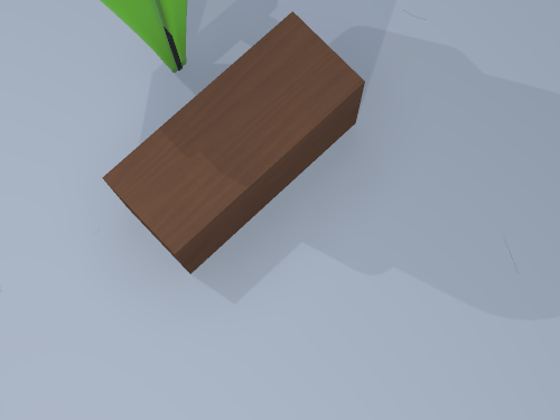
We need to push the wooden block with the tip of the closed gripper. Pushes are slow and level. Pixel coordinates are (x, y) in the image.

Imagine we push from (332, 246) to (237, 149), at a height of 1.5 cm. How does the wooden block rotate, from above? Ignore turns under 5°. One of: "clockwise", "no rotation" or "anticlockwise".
no rotation
